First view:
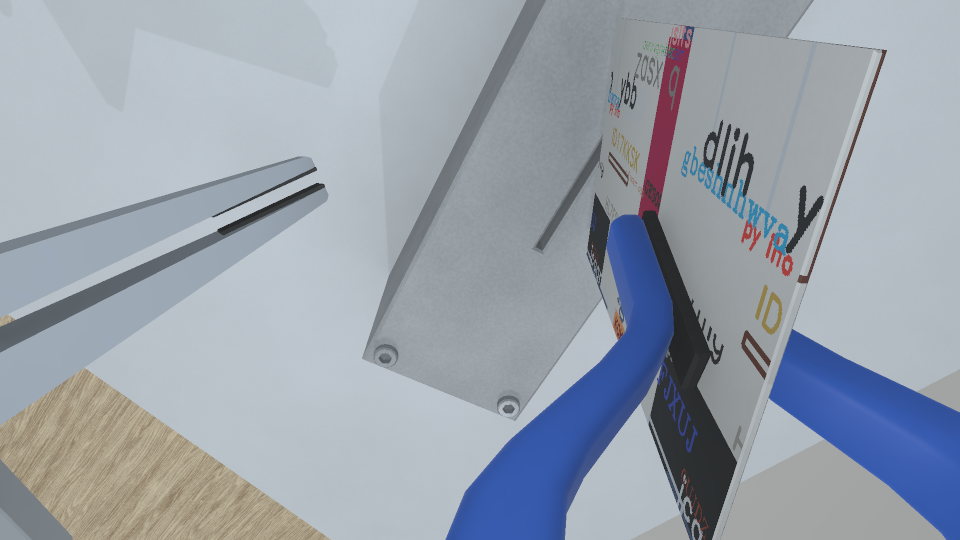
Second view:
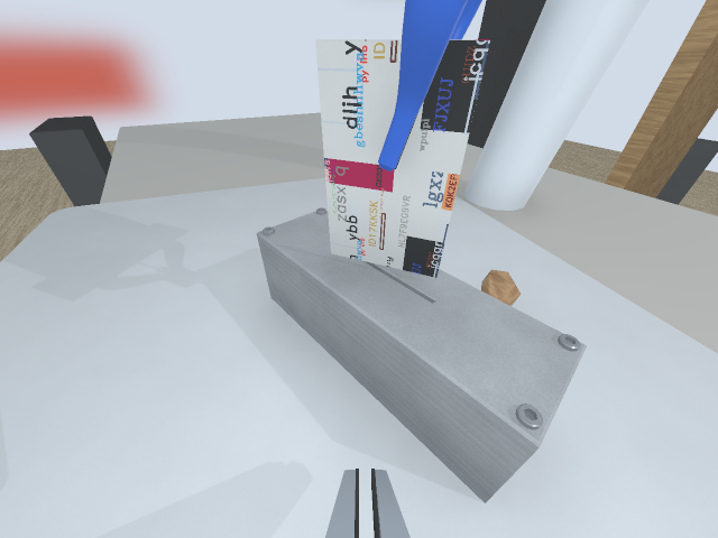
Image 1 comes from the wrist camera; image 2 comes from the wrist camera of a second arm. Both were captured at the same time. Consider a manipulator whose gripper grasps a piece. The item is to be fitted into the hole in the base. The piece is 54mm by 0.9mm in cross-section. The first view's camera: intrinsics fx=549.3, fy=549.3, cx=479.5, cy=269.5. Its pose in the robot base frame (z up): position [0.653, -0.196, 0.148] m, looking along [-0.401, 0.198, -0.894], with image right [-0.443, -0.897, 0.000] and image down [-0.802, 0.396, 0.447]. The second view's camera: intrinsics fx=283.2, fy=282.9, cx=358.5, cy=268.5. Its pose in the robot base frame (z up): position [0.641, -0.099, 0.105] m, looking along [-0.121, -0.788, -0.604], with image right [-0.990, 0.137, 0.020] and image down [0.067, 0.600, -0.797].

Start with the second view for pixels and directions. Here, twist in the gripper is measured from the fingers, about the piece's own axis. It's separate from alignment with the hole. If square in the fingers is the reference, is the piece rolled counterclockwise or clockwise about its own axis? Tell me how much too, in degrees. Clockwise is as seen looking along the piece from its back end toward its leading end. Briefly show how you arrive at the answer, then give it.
Across its leading end, its midline runs from (333, 254) to (433, 276)
Square in the fingers, that would run from (333, 255) to (434, 275)
So it's rolled about 2° clockwise
So: clockwise, 2 degrees
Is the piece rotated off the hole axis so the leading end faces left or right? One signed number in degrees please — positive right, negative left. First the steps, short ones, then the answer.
Leading end at (381, 264)
50 mm back along its center line: (387, 161)
If it were straight, that would be at (390, 160)
The difference has a component of 2.0 px left
At about 2.62 px/mm, that's 2.0 / 2.62 = 0.8 mm
Its back end leans asin(0.8 / 50) = 1° that way, so its leading end points right
So: +1
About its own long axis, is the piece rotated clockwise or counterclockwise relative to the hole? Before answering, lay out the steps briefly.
Across its leading end, its midline runs from (333, 254) to (433, 276)
Matched to the hole, that would run from (346, 244) to (424, 290)
So it's rolled about 25° counterclockwise
So: counterclockwise
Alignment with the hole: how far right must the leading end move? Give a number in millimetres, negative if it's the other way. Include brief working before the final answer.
Leading end at (381, 264), hole at (386, 272)
Gap along the axis ≈ 3.8 mm
Pushed straight in, it lands at (380, 271)
Its miss has a component of 6.0 px left
Scale that way ≈ 2.02 px/mm
Offset = 6.0 / 2.02 = 3.0 mm
So: +3.0
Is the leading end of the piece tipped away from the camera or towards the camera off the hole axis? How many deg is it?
away, 1 degree
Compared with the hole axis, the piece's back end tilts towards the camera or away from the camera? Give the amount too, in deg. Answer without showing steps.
towards, 1 degree
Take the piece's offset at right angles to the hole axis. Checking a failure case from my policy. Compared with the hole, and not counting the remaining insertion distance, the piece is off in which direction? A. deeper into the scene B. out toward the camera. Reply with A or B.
A
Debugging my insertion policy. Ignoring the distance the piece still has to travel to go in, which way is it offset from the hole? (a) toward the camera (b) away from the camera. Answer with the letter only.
b
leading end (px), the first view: (603, 147)
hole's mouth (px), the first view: (597, 156)
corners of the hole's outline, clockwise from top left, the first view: (661, 43), (670, 48), (543, 251), (535, 247)
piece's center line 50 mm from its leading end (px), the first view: (662, 226)
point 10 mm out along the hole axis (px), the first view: (606, 167)
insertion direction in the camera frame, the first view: [0.00, -0.45, 0.89]
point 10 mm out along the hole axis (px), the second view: (388, 256)
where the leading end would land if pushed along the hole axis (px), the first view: (599, 143)
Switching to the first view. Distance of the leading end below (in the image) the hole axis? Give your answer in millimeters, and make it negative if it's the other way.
-3.1
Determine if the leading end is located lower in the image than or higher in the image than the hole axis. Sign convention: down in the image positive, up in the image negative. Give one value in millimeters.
-3.1
